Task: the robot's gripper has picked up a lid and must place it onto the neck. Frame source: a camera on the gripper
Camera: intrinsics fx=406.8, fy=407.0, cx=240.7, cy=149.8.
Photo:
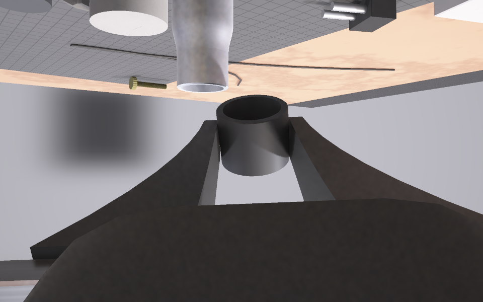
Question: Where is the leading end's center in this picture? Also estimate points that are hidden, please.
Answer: [251, 107]
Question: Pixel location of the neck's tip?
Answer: [202, 88]
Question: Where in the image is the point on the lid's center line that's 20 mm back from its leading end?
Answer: [255, 156]
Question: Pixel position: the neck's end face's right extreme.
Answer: [227, 88]
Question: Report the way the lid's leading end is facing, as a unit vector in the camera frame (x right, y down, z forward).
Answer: [-0.07, -0.87, -0.48]
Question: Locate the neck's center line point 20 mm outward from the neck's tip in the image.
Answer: [202, 139]
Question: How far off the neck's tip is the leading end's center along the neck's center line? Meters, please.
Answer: 0.0095 m
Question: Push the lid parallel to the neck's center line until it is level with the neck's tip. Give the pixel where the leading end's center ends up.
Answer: [251, 81]
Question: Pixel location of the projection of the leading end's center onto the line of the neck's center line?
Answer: [202, 112]
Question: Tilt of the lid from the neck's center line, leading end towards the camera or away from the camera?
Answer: Towards
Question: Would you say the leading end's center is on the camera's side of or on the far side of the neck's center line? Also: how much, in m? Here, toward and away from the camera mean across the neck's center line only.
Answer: Camera's side, 0.0151 m
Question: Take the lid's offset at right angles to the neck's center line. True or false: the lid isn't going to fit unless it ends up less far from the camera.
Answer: False
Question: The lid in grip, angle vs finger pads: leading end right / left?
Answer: Left
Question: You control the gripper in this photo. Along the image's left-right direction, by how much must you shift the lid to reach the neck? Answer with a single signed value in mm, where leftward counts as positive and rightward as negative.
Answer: +18.2 mm
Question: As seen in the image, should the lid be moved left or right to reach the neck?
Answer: Left
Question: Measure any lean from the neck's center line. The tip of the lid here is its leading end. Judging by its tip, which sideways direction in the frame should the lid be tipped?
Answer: Right
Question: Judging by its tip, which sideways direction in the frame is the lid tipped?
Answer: Left
